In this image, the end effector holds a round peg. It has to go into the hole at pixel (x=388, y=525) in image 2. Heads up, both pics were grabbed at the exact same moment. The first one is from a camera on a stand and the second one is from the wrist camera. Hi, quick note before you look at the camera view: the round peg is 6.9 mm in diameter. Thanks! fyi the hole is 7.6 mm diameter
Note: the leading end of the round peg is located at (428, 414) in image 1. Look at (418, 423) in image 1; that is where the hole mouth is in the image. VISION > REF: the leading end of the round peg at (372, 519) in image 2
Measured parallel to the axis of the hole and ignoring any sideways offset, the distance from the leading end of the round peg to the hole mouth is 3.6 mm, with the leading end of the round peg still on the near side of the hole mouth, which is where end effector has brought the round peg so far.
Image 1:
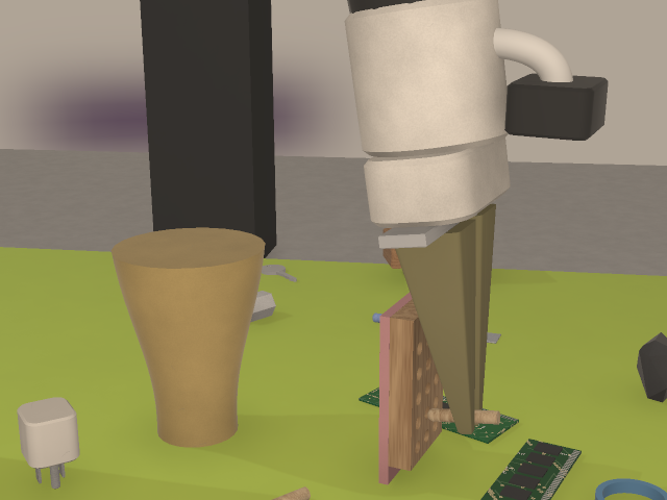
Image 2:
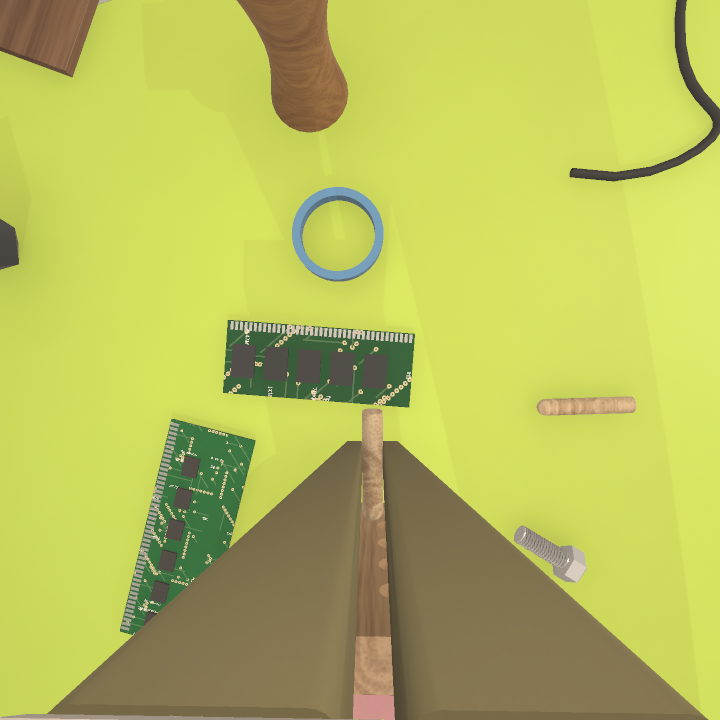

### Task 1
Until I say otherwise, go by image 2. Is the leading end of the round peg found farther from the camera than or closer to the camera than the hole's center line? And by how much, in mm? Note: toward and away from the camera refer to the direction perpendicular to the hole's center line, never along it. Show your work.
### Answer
Image 2: leading end at (372, 519), hole at (388, 525)
Image 1: leading end at (428, 414), hole at (418, 423)
Let g be the gap along the axis, d the offset away from image 2's camera, and s the offset to the right in image 2
s ≈ -5.4 mm
In image 2 it looks 2.0 mm out along the axis: 0.93 g + 0.37 d + 0.01 s = 2.0
In image 1 it looks -5.4 mm across the axis (down is positive): 0.9 d + 0.44 s = -5.4
Solving: g = 3.5 mm, d = -3.4 mm
So: closer, 3.4 mm
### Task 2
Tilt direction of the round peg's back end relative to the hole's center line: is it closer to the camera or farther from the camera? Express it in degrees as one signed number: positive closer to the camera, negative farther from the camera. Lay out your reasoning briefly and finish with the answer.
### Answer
If it were straight, the round peg would be seen about 69° from end-on
It's seen about 60° from end-on
Its back end leans 69 - 60 = 9° closer to the camera, so its leading end points farther from the camera
So: 9
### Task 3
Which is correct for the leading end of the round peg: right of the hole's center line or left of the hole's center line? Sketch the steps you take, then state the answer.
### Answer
Leading end at (372, 519), hole at (388, 525)
Gap along the axis ≈ 3.6 mm
Pushed straight in, it lands at (372, 529)
Its miss has a component of 15.3 px left
Scale that way ≈ 2.86 px/mm
Offset = 15.3 / 2.86 = 5.3 mm
So: left
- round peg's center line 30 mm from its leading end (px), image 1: (482, 416)
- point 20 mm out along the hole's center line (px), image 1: (454, 430)
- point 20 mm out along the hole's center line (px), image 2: (388, 469)
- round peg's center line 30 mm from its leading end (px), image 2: (372, 436)
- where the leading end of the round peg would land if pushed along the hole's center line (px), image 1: (421, 413)
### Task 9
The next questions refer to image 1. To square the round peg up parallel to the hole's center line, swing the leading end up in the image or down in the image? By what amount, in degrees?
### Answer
up, 8°
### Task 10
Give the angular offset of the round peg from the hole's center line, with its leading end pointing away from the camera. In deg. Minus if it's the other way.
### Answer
4
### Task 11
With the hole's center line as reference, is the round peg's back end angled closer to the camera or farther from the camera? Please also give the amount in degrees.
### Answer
closer, 4°
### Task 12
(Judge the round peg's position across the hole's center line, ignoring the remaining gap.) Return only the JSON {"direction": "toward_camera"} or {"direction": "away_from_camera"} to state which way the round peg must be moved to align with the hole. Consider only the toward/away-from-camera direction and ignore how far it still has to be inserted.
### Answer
{"direction": "toward_camera"}
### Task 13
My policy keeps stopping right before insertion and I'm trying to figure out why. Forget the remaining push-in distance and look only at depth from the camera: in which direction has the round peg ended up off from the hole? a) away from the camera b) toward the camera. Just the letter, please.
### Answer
a
